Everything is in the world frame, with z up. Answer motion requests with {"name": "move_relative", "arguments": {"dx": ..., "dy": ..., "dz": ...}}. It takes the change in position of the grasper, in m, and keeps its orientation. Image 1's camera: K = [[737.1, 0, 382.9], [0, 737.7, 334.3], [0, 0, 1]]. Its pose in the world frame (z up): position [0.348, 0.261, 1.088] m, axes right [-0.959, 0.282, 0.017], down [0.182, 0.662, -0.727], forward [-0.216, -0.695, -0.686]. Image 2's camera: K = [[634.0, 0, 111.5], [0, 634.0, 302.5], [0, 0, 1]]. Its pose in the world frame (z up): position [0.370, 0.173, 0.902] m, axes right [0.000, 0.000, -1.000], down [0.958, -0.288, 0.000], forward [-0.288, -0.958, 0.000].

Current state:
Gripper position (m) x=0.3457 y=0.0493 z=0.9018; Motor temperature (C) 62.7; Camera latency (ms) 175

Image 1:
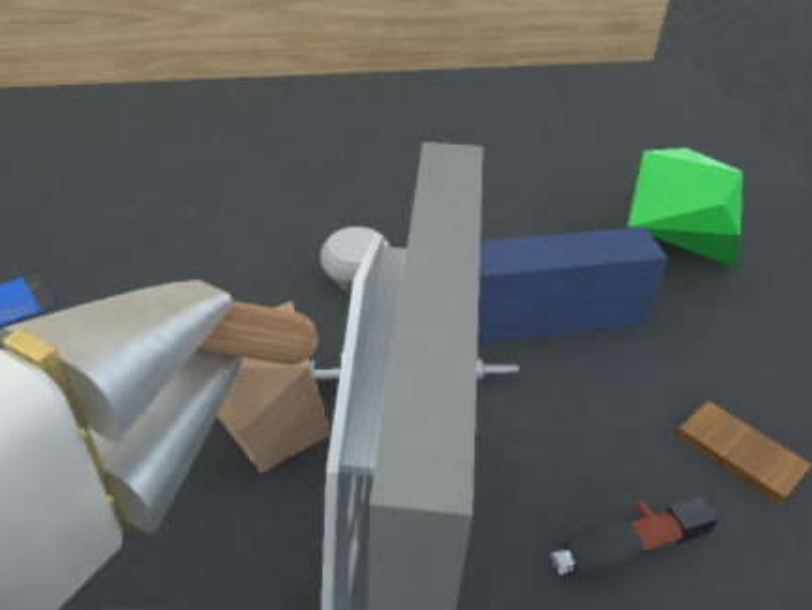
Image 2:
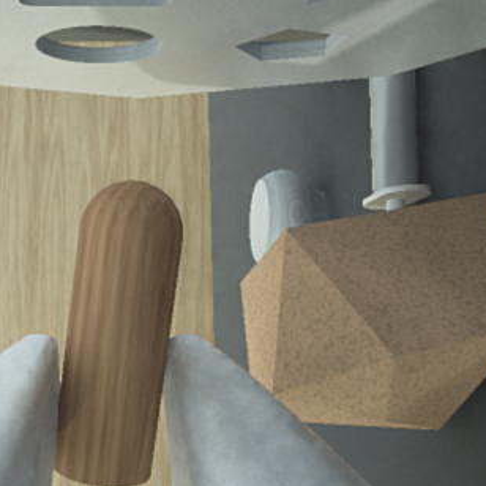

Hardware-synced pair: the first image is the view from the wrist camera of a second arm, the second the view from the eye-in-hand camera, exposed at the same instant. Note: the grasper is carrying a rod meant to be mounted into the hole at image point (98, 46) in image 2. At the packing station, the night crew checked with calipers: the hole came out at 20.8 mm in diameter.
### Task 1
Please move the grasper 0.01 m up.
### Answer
{"name": "move_relative", "arguments": {"dx": 0.0000, "dy": 0.0000, "dz": 0.0100}}

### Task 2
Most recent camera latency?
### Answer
175 ms
